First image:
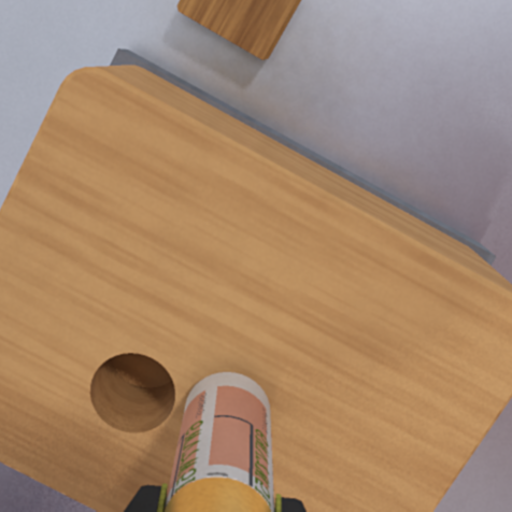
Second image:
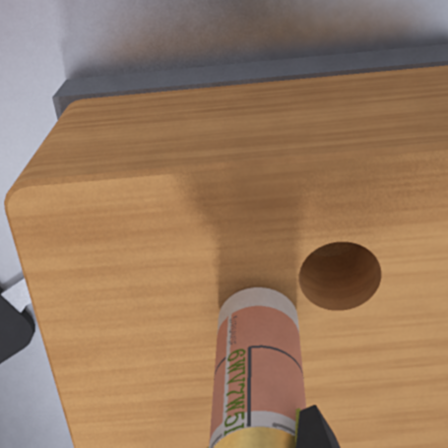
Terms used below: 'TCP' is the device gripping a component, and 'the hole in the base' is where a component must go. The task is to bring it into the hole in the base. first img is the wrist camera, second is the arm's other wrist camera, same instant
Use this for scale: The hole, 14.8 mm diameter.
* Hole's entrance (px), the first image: (132, 393)
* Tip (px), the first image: (227, 410)
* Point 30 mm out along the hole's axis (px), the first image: (96, 491)
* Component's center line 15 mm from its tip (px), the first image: (224, 456)
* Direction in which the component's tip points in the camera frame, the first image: [0.05, -0.21, 0.98]
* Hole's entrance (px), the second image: (340, 277)
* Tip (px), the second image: (258, 319)
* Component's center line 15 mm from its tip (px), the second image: (258, 377)
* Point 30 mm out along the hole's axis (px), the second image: (364, 399)
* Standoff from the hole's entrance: 2.1 mm
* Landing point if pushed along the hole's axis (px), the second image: (258, 312)
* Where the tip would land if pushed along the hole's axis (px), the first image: (228, 405)

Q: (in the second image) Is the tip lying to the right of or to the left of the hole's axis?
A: Left
